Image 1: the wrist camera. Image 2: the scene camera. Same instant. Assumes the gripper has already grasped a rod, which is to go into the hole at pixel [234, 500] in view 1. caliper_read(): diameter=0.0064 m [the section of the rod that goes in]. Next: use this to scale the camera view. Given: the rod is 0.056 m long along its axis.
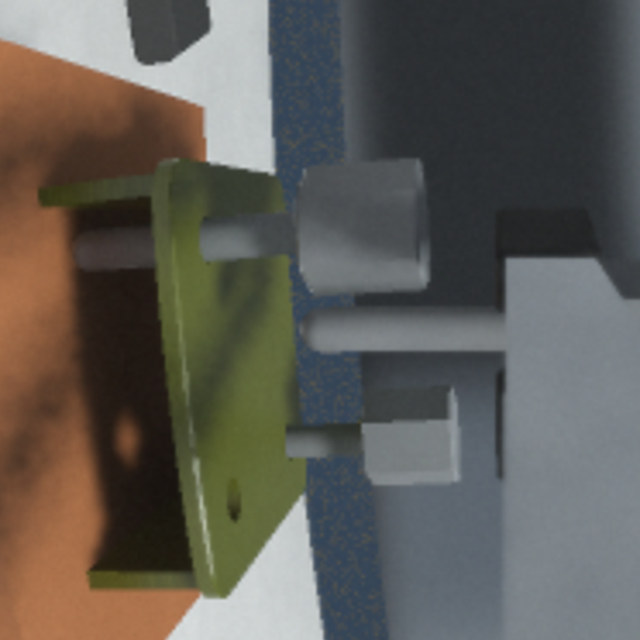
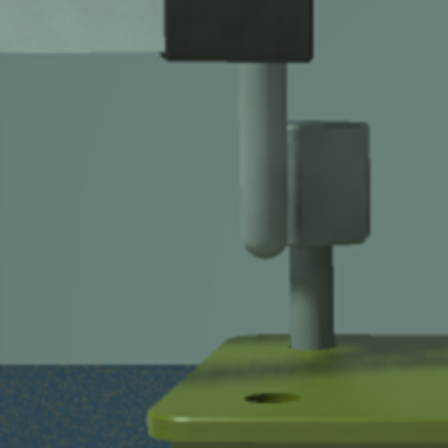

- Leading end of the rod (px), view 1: [300, 329]
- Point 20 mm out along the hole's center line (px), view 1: [357, 496]
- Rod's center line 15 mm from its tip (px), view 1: [403, 328]
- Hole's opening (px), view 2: [272, 397]
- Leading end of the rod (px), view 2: [265, 258]
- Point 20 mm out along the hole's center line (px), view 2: [269, 240]
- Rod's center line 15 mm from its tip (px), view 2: [264, 151]
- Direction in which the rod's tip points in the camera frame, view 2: [-0.03, 0.98, 0.21]
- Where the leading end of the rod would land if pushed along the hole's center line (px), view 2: [267, 362]
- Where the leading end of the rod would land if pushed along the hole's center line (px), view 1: [205, 335]

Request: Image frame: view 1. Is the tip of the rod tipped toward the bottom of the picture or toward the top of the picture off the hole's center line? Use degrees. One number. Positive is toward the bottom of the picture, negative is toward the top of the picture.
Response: -3

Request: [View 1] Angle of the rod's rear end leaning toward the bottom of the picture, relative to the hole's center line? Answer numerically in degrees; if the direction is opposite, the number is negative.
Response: 3

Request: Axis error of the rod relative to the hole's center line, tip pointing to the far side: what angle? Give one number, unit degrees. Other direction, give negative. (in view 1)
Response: -1

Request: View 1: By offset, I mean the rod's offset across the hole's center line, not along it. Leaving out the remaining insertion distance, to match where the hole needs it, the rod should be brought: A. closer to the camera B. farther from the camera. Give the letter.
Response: B
